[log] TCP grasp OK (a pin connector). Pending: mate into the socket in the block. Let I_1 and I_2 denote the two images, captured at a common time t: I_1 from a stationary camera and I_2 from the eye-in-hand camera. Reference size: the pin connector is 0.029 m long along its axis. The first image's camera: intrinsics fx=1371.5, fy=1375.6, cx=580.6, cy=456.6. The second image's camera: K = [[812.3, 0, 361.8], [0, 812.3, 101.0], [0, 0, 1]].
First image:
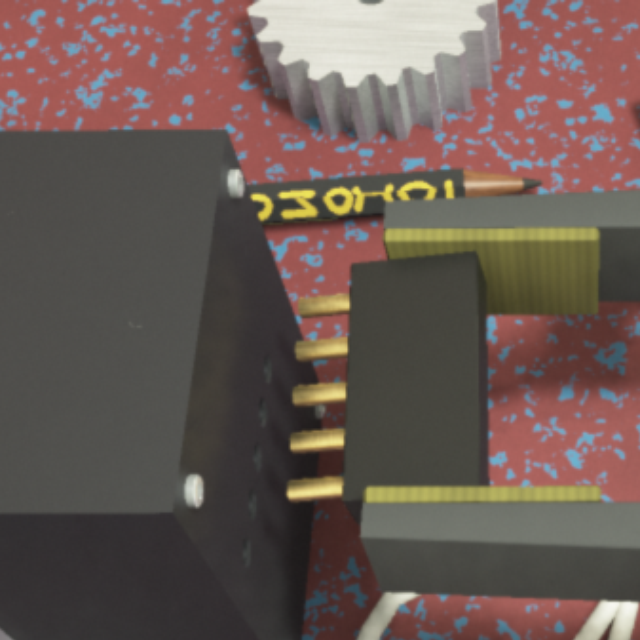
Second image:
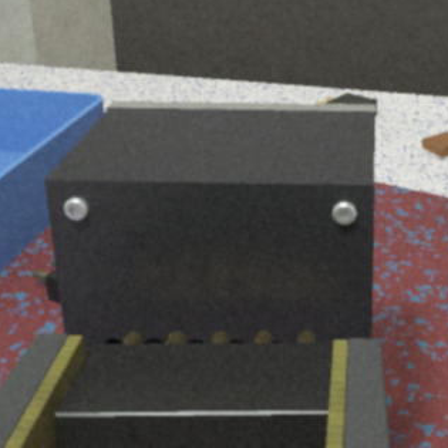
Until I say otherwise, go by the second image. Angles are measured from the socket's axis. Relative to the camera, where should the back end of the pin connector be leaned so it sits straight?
Away from the camera
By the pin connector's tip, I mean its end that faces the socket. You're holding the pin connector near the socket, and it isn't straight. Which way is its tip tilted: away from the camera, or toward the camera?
away
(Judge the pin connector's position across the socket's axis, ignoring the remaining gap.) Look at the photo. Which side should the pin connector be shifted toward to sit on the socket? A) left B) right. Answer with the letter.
A
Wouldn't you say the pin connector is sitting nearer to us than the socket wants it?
Yes
